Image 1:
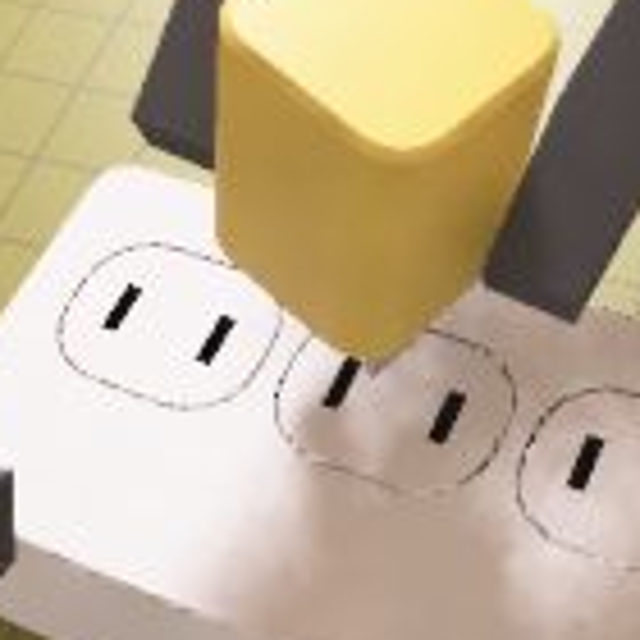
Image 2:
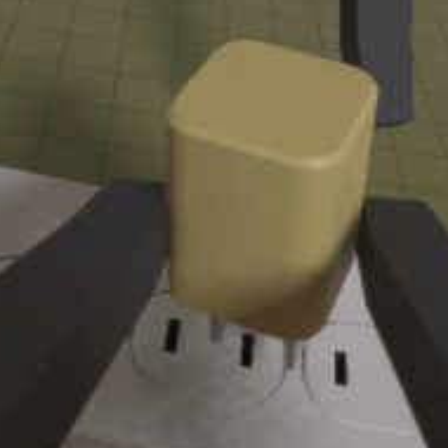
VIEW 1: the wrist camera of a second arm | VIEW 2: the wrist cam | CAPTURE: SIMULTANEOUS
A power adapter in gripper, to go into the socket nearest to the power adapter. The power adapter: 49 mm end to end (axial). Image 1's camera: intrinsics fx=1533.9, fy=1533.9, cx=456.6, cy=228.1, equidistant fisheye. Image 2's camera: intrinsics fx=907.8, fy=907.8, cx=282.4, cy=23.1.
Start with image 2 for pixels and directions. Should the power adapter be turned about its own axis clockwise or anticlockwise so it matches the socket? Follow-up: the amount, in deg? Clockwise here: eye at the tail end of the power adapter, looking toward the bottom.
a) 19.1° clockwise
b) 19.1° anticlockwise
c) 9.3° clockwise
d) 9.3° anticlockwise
b
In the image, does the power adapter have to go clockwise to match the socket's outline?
No.
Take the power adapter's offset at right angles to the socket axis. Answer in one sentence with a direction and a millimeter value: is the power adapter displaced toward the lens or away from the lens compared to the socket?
It is displaced 2.4 mm toward the lens.
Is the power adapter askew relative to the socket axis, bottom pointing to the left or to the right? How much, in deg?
9.9° right
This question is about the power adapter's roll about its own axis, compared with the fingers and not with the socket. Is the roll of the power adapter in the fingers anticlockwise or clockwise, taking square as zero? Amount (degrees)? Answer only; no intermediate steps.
19.1° clockwise
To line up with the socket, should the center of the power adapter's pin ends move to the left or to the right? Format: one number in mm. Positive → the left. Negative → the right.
+7.4
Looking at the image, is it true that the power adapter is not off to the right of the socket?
No
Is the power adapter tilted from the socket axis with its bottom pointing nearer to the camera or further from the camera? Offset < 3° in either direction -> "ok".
ok
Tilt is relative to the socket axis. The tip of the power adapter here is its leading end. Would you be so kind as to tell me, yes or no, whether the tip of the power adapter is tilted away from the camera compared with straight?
Yes
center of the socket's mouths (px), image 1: [394, 400]
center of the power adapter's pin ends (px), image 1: [346, 322]
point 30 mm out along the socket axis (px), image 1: [375, 229]
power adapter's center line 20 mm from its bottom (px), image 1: [362, 216]
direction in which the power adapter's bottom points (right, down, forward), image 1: [-0.14, 0.58, 0.80]
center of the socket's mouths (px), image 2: [210, 342]
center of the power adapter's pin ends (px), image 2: [257, 342]
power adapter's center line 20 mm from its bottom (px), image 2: [264, 251]
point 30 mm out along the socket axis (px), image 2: [249, 210]
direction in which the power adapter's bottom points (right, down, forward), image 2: [-0.06, 0.86, 0.51]
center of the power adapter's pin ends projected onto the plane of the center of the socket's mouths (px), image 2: [249, 369]
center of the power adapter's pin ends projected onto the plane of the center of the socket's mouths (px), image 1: [351, 356]
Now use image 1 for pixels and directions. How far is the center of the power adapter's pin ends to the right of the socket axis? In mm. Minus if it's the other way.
-4.1
